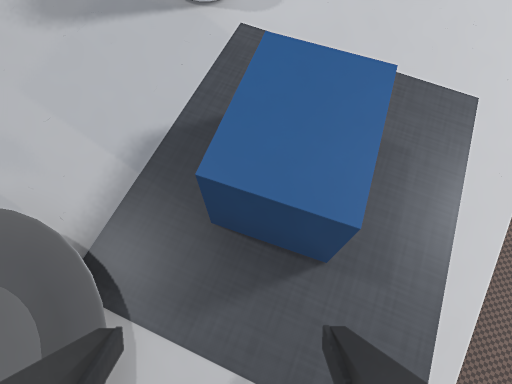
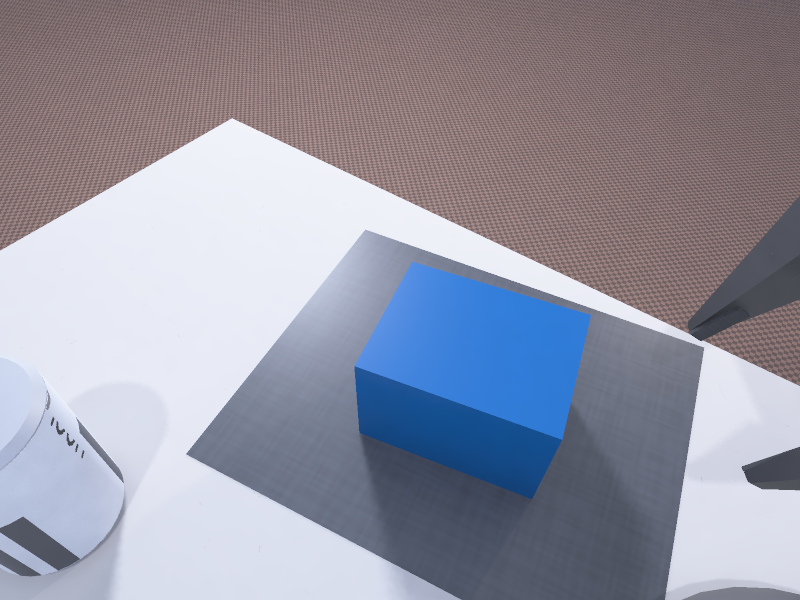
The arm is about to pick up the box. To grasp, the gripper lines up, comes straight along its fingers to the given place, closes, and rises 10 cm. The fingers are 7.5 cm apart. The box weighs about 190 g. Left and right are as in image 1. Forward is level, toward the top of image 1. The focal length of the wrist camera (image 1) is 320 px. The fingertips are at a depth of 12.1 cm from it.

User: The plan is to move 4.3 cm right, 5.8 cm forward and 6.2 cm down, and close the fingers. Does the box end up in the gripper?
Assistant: No
